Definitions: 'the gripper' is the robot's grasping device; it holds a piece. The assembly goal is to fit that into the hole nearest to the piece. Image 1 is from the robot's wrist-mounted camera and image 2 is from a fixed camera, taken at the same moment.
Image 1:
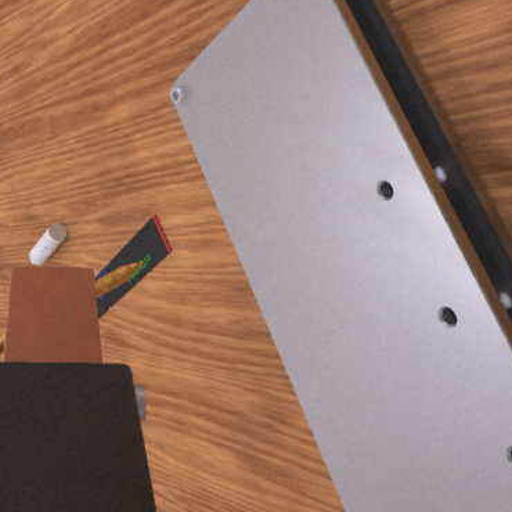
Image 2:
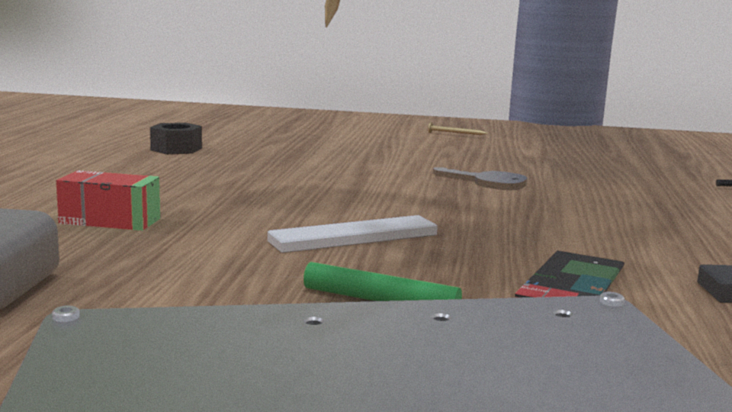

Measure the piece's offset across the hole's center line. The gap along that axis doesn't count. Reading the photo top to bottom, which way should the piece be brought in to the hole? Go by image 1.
Toward the top
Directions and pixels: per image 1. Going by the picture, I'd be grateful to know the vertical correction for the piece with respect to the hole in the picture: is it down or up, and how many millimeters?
Up, 1 mm
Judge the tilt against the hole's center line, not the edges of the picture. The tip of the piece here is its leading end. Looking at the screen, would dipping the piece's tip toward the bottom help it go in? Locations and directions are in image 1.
Yes
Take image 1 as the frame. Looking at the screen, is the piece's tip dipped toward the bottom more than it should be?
No
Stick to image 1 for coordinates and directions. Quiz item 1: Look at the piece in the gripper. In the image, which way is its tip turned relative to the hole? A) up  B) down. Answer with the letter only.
A
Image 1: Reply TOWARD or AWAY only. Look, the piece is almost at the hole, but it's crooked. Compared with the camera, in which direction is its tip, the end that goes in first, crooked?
TOWARD
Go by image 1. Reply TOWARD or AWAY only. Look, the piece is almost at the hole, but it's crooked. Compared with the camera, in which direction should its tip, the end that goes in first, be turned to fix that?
AWAY
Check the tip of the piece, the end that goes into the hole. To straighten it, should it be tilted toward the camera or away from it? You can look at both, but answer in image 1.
Away from it
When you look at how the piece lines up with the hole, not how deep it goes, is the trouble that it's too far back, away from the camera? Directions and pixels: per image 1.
No
